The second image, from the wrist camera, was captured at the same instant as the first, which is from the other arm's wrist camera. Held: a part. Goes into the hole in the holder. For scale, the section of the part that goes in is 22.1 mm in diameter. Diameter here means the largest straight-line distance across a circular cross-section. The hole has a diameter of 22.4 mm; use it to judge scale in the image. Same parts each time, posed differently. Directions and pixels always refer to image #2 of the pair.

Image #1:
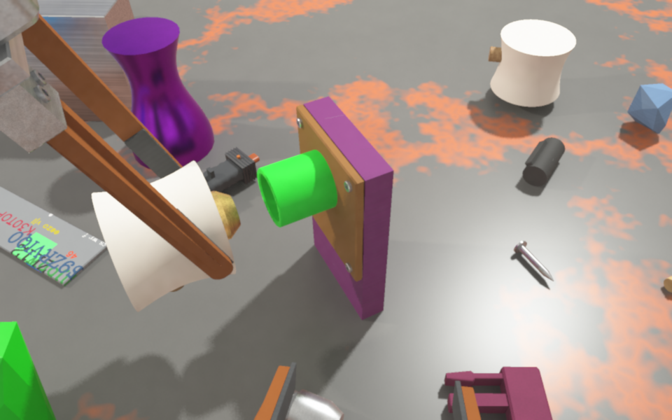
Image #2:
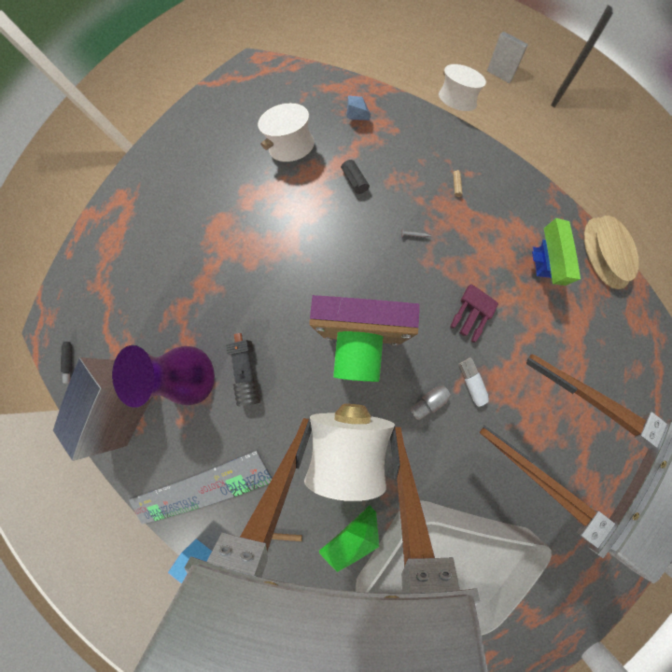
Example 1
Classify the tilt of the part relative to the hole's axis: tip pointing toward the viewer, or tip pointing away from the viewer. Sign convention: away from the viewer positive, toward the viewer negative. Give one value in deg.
0

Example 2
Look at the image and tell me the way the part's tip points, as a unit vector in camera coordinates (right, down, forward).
[0.09, -0.99, 0.10]

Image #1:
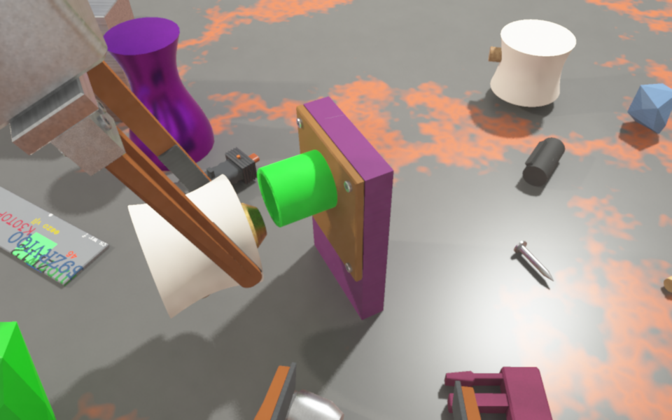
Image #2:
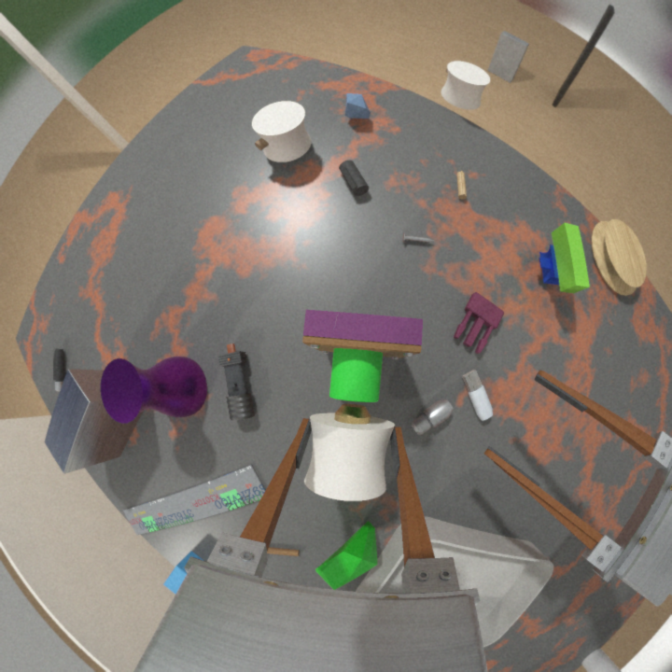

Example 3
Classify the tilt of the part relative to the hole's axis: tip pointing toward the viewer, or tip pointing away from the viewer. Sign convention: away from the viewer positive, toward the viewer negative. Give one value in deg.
0

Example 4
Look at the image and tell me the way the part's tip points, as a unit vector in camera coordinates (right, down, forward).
[0.09, -0.99, 0.10]

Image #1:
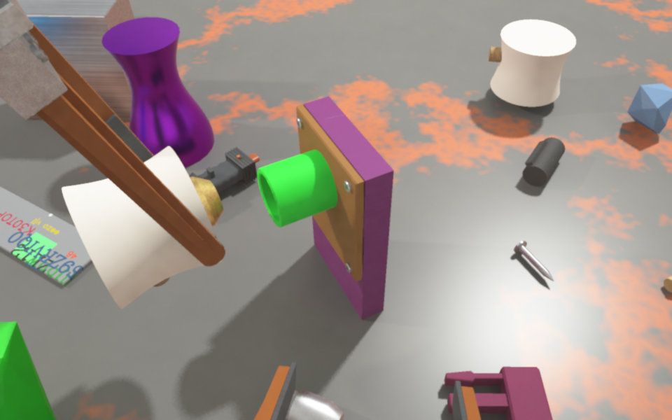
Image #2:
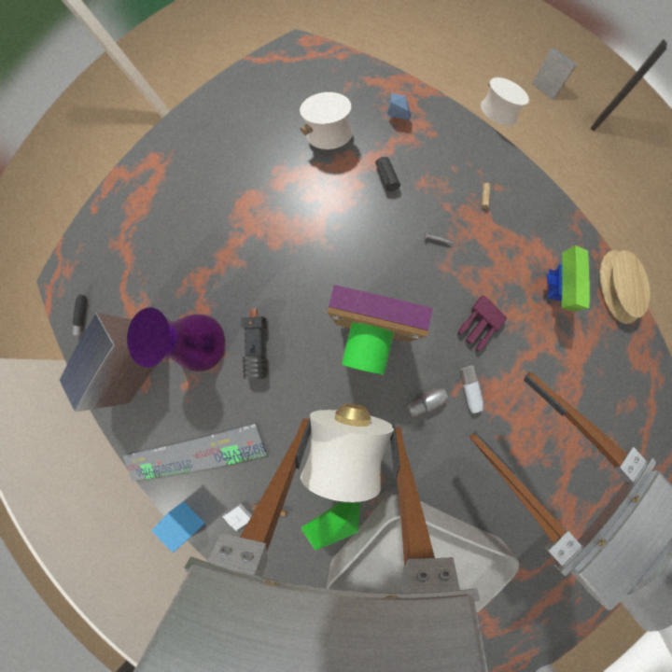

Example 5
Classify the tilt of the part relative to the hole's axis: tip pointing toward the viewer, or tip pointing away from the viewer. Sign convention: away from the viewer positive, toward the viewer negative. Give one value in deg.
-2

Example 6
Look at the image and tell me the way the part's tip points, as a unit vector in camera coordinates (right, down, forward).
[0.16, -0.99, 0.03]

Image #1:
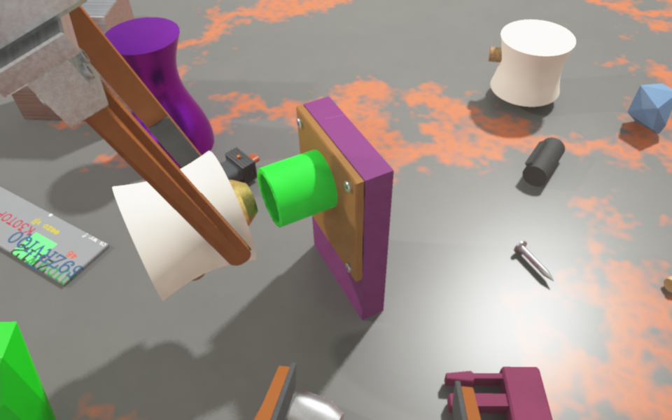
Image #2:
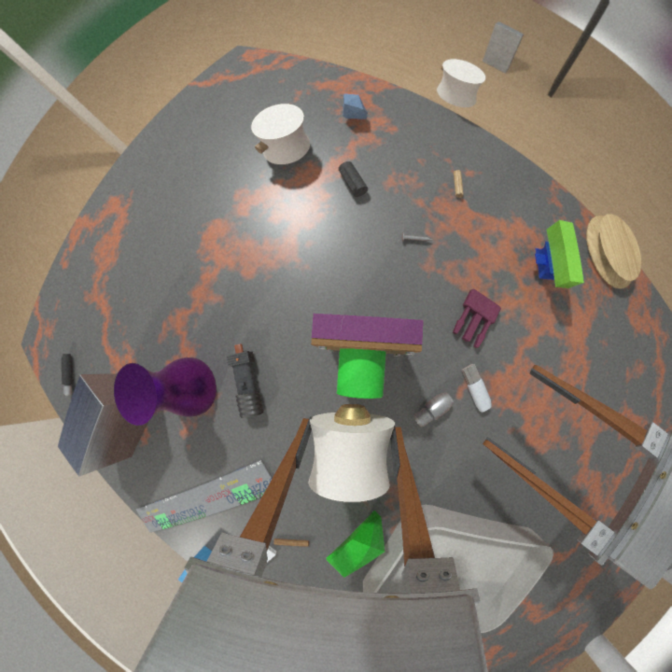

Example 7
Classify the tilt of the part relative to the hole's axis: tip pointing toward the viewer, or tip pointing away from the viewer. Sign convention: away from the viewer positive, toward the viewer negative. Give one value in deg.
-2

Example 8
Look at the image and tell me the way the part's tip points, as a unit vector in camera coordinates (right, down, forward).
[0.03, -1.00, 0.04]

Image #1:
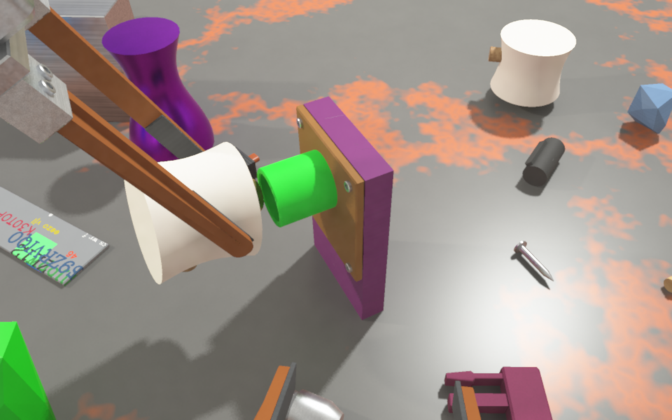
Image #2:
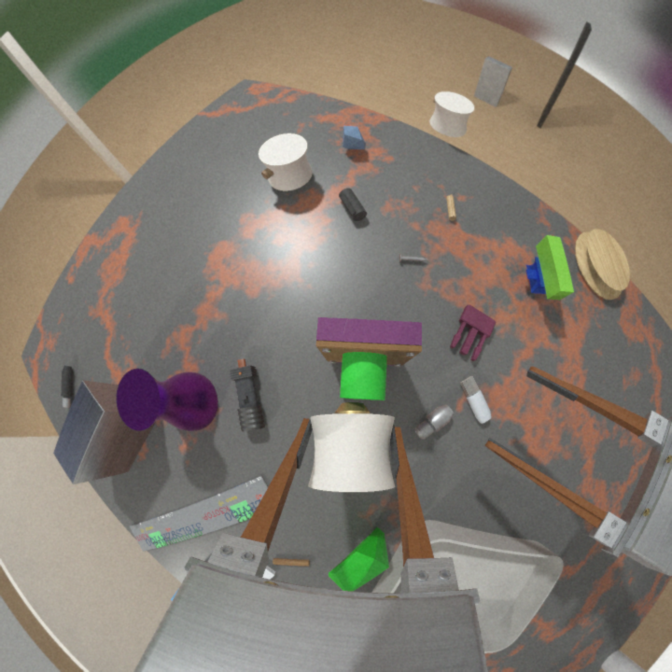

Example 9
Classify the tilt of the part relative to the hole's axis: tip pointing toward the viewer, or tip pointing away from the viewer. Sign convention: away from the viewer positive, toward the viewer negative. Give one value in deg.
10

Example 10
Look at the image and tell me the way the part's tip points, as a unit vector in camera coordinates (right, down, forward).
[0.02, -0.92, 0.38]

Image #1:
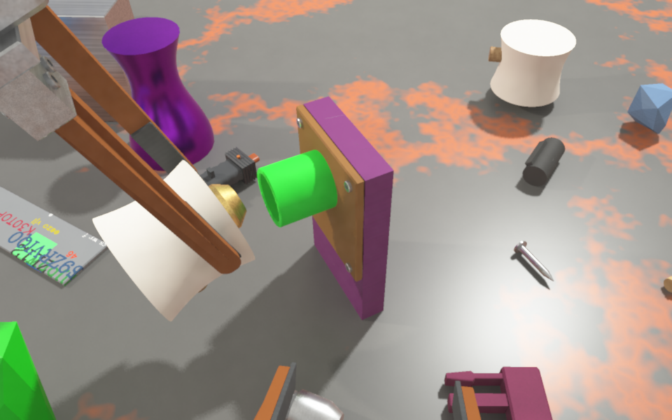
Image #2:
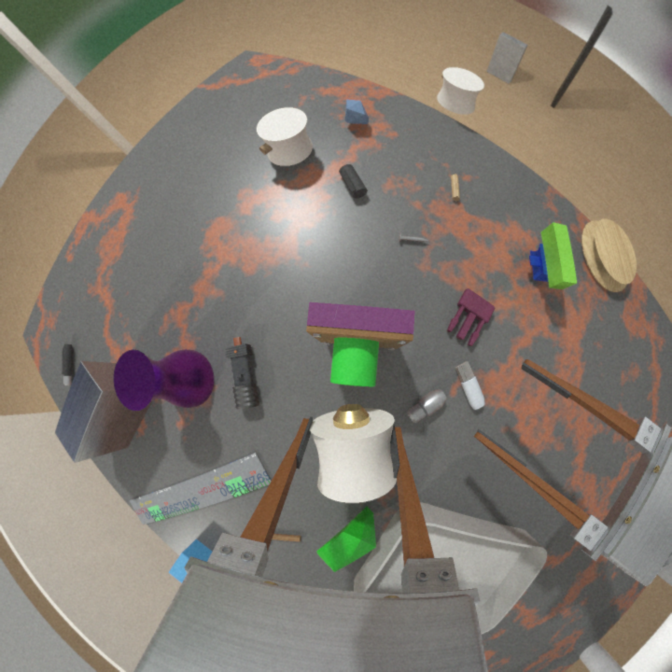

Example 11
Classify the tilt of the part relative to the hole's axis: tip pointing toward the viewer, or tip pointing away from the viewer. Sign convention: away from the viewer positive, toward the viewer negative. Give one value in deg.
-11

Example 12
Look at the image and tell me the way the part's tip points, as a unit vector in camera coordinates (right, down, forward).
[-0.11, -0.99, -0.08]
